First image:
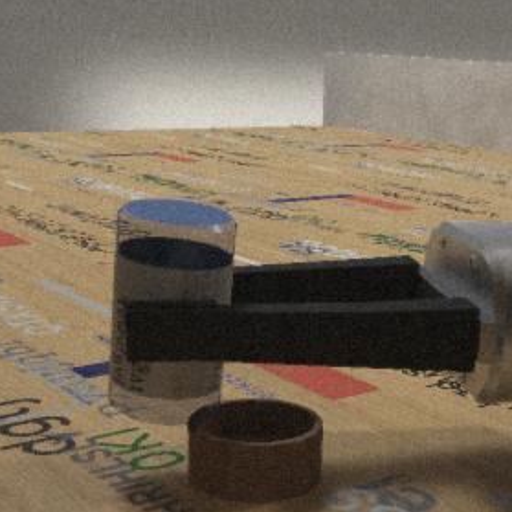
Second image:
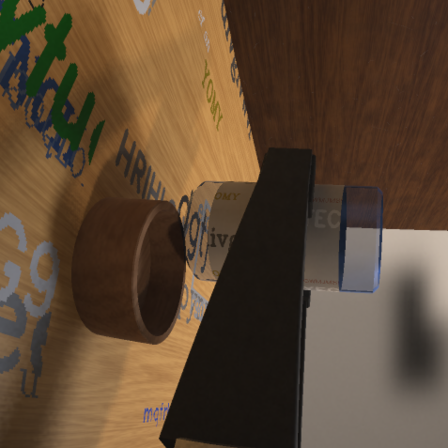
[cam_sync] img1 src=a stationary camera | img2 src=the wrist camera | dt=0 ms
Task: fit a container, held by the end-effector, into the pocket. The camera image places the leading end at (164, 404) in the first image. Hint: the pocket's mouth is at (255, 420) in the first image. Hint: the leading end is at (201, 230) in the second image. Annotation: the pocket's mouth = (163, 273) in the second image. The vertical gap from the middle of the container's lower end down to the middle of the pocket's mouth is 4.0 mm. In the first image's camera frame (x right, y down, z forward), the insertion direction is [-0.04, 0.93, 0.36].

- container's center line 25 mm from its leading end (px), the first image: (169, 338)
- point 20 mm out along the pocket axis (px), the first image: (256, 366)
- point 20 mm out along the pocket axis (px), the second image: (221, 278)
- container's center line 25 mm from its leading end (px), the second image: (262, 234)
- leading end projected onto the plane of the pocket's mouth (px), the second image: (192, 229)
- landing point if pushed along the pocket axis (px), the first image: (164, 415)

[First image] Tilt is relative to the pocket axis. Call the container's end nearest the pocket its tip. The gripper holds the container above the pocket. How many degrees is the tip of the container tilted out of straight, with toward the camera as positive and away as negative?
-4°

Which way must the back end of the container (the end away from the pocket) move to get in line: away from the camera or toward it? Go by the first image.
Away from the camera

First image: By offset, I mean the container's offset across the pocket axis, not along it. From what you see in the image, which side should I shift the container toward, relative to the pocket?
The right

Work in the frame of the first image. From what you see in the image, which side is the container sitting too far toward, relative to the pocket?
The left

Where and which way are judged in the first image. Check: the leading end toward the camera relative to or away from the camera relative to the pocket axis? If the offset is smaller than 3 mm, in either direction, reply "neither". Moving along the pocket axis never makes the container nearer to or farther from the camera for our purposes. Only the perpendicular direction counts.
away

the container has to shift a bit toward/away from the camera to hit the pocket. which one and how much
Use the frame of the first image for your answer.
toward, 5.6 mm

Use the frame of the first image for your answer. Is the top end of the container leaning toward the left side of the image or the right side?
Right side
